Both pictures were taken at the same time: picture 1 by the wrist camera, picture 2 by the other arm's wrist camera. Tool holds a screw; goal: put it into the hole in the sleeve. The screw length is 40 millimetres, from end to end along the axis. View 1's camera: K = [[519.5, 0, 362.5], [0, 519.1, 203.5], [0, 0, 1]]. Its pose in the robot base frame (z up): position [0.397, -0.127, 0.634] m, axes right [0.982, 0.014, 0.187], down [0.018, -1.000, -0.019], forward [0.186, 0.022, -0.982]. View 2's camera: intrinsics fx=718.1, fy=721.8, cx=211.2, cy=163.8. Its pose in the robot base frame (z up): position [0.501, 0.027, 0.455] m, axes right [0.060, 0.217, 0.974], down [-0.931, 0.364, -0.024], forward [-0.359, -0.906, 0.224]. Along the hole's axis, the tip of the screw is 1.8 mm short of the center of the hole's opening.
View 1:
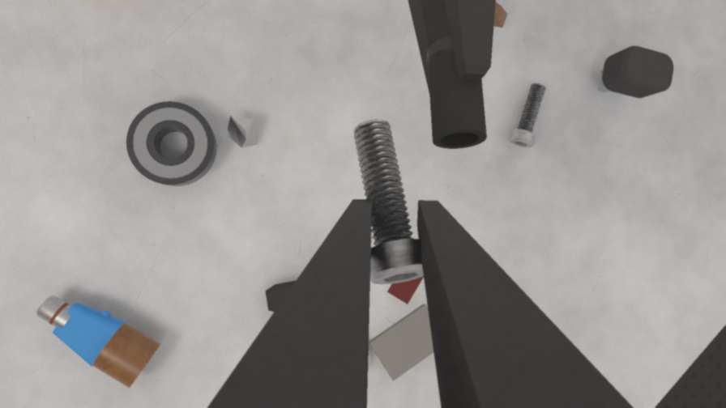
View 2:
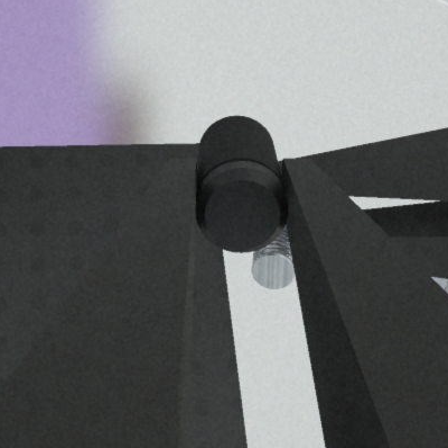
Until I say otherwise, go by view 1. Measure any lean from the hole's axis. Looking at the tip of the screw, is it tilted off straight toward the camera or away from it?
Away
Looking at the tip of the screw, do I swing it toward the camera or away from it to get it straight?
Toward
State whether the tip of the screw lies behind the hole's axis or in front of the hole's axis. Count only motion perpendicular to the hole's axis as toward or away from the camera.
in front
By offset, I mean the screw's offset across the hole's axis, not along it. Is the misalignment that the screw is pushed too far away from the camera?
No
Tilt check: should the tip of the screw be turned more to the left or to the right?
right
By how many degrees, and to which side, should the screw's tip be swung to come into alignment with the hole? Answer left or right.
9 degrees, right
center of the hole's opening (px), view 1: x=459, y=139
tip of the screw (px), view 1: x=371, y=127
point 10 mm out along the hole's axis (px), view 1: x=461, y=172
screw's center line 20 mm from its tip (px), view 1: x=385, y=199
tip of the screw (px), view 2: x=273, y=272
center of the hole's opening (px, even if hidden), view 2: x=236, y=152
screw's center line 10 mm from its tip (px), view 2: x=275, y=246
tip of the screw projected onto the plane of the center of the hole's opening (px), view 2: x=274, y=276
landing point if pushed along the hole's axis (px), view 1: x=371, y=121
